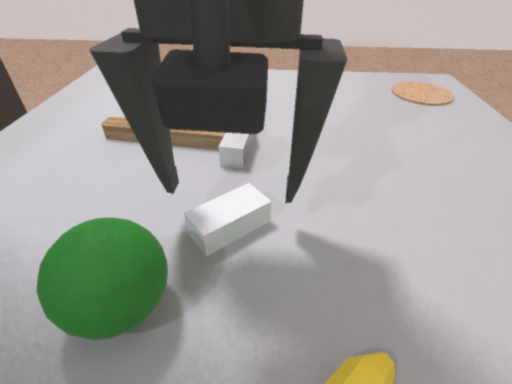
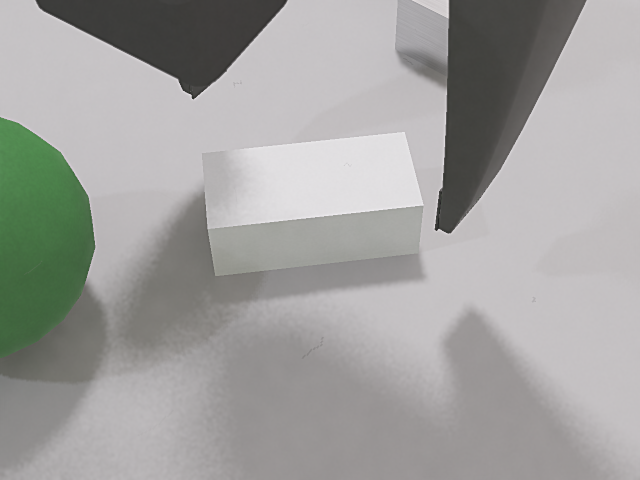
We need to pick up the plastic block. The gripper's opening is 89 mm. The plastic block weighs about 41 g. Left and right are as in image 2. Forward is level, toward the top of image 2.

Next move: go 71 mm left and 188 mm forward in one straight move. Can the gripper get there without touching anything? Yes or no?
Yes
